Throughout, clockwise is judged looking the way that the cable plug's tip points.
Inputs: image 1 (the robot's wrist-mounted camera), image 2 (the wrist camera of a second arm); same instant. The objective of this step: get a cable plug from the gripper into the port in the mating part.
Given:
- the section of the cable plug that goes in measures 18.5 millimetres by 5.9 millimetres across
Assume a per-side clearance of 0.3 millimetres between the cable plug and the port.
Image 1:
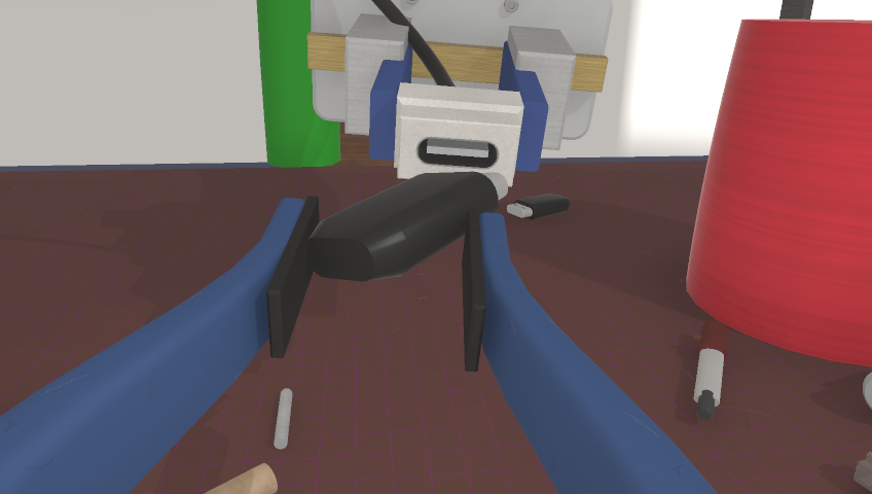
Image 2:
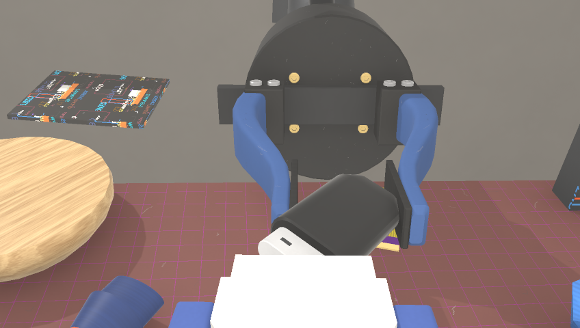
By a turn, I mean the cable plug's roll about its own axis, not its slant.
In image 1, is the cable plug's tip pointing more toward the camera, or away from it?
Away

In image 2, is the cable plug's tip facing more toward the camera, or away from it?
Toward

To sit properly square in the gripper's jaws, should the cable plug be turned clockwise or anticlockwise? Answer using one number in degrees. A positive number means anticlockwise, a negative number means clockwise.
-18.2
